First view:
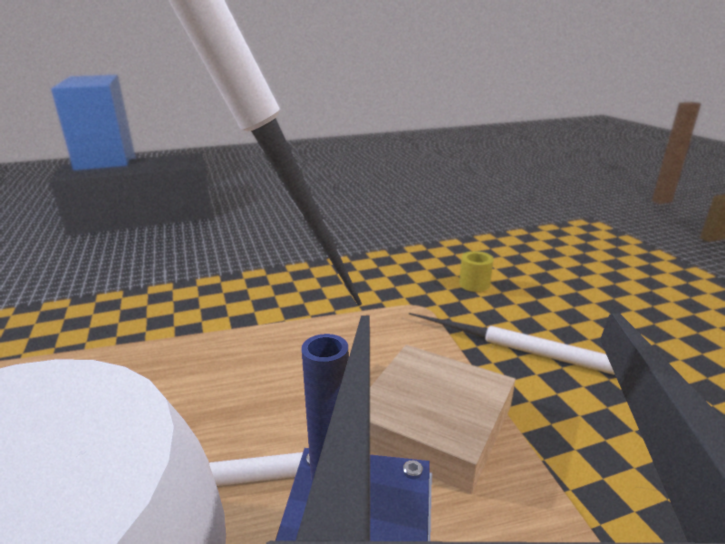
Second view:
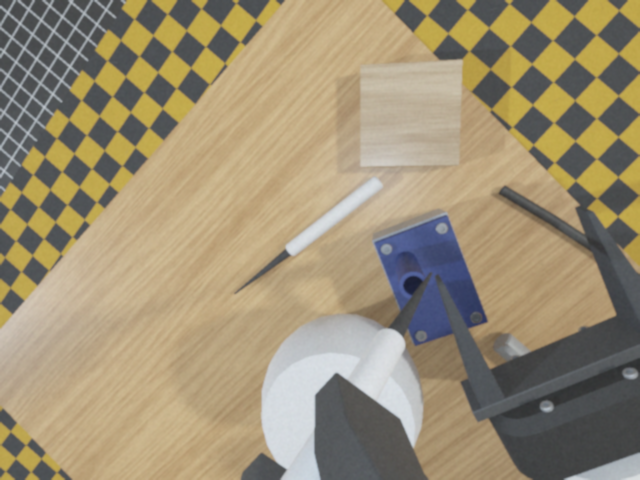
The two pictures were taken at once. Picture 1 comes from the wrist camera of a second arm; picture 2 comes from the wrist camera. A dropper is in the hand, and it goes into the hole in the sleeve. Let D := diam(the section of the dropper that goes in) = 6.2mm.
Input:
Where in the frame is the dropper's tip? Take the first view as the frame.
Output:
[360, 304]

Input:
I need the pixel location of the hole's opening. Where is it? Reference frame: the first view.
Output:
[324, 347]

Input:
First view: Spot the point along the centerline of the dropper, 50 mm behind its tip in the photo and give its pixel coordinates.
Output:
[265, 128]

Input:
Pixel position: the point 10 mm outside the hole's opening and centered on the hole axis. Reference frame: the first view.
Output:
[323, 315]

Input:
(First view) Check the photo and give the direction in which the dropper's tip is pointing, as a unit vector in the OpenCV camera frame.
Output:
[0.41, 0.79, 0.45]

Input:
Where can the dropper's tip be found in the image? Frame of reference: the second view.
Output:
[431, 273]

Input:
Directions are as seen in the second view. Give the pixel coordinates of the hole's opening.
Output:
[413, 285]

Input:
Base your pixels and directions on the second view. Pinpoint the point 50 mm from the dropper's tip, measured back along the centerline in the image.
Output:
[392, 338]

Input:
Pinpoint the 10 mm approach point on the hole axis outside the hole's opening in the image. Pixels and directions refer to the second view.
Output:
[415, 291]

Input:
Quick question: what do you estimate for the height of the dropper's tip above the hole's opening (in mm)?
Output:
10.7 mm

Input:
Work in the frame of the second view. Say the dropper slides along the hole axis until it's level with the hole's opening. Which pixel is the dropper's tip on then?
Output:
[428, 267]

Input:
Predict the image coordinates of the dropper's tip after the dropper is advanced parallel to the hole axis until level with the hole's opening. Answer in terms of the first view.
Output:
[360, 338]

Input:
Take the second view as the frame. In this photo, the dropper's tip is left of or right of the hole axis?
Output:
right

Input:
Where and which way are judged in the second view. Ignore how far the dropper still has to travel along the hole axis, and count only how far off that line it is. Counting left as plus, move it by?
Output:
6.1 mm

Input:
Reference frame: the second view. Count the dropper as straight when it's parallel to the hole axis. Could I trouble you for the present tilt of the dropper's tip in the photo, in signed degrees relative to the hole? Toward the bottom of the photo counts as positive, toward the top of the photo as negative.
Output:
-13.5°

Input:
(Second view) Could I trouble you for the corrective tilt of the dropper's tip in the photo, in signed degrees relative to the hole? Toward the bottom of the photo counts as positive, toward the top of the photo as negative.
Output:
+13.5°

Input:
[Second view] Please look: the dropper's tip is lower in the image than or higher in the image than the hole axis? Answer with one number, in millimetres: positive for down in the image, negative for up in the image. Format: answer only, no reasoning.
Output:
-8.2

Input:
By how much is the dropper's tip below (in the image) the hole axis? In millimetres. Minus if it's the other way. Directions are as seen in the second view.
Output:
-8.2
